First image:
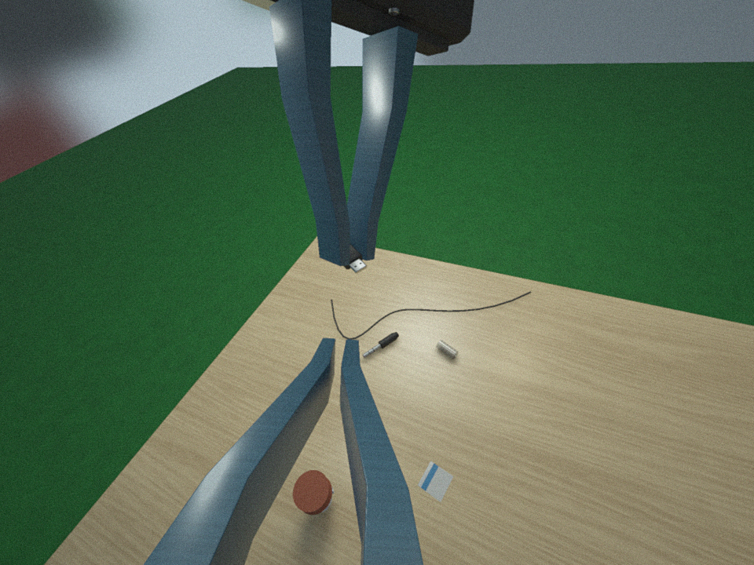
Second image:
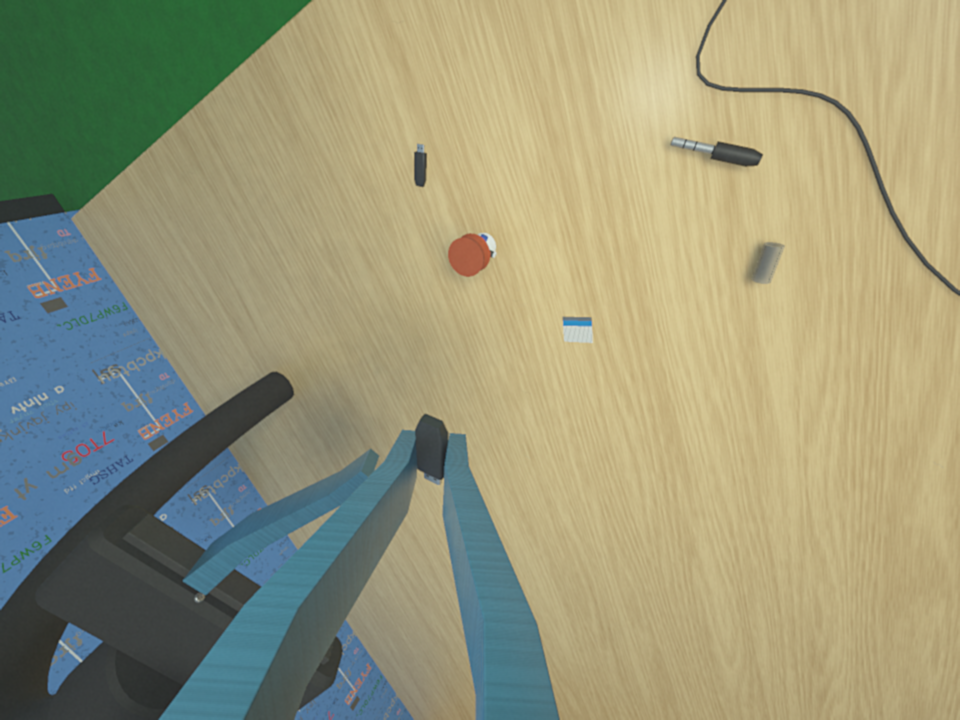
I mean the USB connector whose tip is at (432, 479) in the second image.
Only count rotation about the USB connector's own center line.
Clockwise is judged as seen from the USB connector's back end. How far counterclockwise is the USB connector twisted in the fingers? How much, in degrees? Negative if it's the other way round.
-24
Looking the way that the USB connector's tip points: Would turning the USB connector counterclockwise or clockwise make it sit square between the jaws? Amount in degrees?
24° counterclockwise
